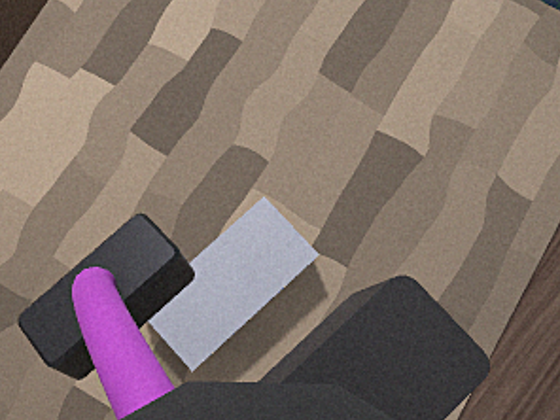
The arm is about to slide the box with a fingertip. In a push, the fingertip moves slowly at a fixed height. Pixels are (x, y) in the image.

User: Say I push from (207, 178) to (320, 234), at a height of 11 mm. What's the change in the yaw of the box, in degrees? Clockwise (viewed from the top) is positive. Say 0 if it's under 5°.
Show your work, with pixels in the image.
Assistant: In the image, it goes mostly right.
The center of mass is at (229, 283).
The push's line passes above the center of mass.
Pushing right, above the center of mass, turns it clockwise.
Answer: 32
